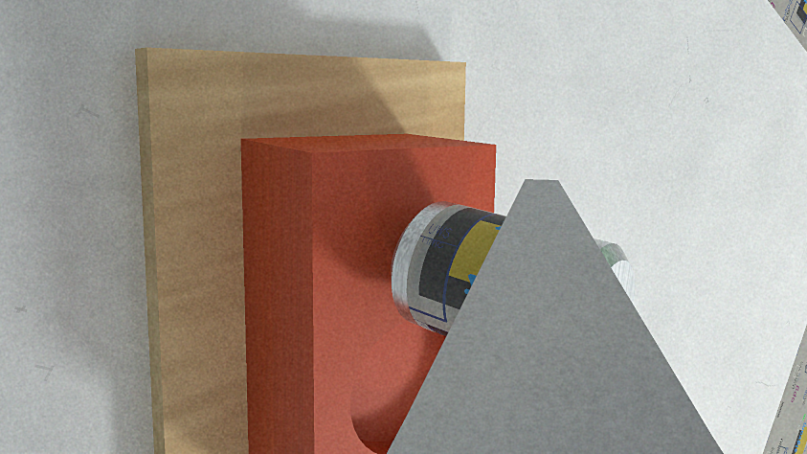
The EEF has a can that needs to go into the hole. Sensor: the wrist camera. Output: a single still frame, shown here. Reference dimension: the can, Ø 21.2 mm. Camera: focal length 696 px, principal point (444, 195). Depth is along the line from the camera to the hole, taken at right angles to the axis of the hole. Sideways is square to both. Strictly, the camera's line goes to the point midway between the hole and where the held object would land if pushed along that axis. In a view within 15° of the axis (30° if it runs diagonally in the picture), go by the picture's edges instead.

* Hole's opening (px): (412, 387)
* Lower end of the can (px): (423, 259)
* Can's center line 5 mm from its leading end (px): (447, 267)
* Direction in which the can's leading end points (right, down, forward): [-0.80, -0.19, 0.57]
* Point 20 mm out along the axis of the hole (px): (482, 432)
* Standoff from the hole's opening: 5.2 mm
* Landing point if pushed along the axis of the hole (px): (406, 253)
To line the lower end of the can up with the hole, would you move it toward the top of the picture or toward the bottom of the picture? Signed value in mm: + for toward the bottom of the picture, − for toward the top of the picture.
20.8
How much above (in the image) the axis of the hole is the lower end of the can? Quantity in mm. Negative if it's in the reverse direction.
20.8
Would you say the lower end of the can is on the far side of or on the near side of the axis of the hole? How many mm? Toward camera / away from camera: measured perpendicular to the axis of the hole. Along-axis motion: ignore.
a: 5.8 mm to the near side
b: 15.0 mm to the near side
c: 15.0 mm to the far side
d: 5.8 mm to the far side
b
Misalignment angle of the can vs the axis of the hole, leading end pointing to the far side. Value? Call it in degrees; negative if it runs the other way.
-17
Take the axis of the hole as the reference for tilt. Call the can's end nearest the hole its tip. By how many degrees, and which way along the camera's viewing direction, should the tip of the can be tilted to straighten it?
17° away from the camera
